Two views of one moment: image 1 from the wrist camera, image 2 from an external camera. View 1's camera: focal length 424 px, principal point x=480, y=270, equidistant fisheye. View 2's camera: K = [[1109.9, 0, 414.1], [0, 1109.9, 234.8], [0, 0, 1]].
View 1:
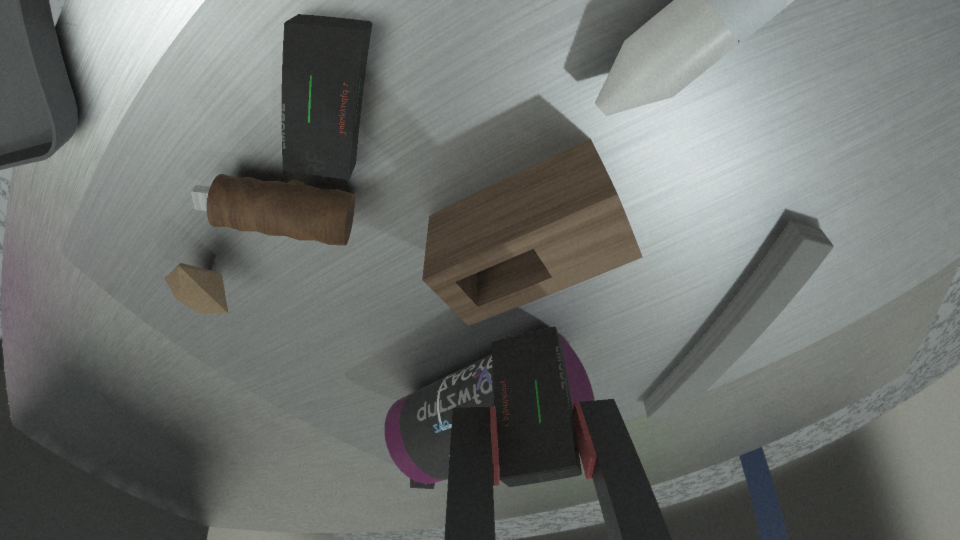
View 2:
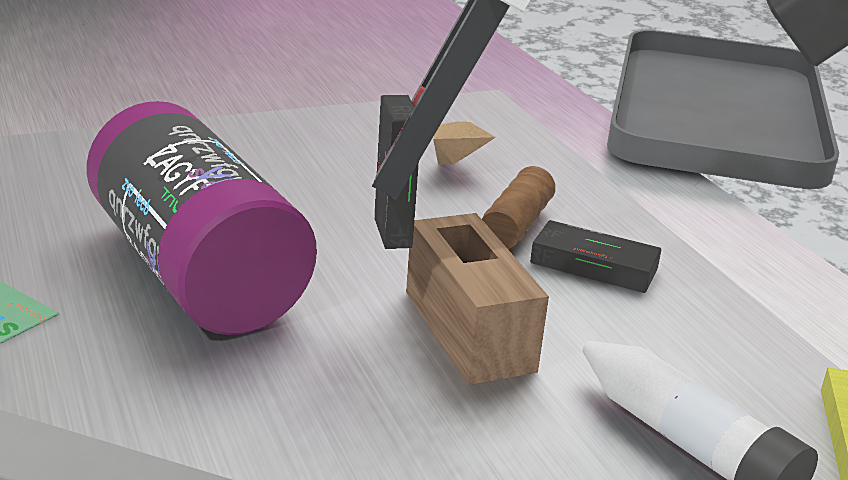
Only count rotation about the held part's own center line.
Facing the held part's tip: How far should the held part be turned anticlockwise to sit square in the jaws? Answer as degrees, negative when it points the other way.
20
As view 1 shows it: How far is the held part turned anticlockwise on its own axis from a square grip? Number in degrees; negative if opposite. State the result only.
20
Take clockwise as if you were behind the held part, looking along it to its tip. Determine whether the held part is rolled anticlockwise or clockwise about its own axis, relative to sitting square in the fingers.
Anticlockwise
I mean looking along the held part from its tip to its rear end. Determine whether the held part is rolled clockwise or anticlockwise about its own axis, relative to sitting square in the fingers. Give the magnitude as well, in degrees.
20 degrees clockwise
